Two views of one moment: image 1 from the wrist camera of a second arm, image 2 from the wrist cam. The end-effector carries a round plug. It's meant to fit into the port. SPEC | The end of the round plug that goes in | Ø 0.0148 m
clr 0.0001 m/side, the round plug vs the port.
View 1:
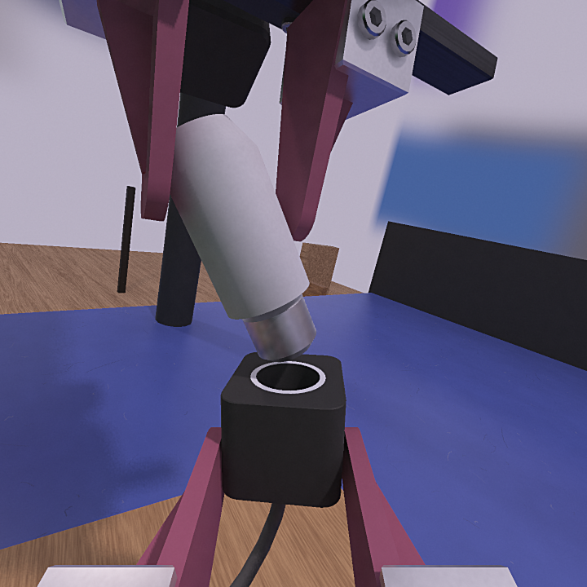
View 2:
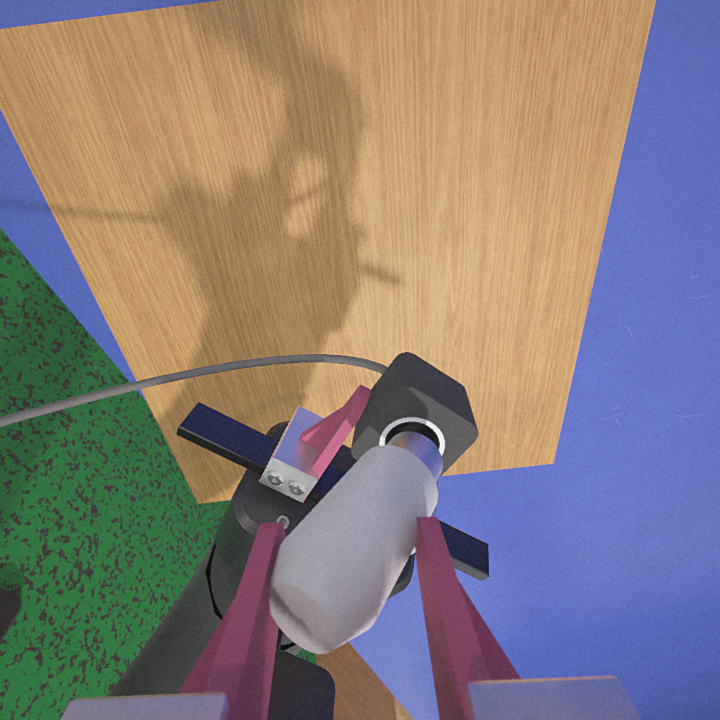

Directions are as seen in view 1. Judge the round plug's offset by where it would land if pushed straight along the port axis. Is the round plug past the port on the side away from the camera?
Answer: Yes
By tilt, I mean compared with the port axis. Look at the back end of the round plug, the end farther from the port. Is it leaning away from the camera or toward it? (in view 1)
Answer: Toward it
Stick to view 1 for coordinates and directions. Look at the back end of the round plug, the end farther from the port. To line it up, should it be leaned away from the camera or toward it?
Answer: Away
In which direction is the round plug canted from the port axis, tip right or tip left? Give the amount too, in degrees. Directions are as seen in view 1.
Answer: right, 22°
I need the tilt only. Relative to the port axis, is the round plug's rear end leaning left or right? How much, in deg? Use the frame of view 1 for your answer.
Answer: left, 22°
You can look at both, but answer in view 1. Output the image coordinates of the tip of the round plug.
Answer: (290, 349)
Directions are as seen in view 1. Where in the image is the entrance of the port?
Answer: (288, 375)
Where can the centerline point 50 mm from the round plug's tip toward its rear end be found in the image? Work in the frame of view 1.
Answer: (198, 134)
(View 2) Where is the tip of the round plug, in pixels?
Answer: (417, 453)
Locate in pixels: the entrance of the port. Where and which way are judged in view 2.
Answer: (411, 444)
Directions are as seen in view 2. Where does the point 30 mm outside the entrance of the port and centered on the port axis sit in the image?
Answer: (415, 533)
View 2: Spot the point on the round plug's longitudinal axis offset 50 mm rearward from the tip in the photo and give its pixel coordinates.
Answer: (303, 613)
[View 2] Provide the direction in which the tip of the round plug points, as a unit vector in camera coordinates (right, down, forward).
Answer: [0.47, -0.31, 0.83]
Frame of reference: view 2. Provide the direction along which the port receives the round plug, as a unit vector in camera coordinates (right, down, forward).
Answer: [0.09, -0.42, 0.90]
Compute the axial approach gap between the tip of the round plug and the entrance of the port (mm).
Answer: 6 mm
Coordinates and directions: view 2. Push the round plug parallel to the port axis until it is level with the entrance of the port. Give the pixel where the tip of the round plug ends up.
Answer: (416, 440)
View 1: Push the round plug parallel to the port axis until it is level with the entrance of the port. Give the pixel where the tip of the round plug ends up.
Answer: (289, 372)
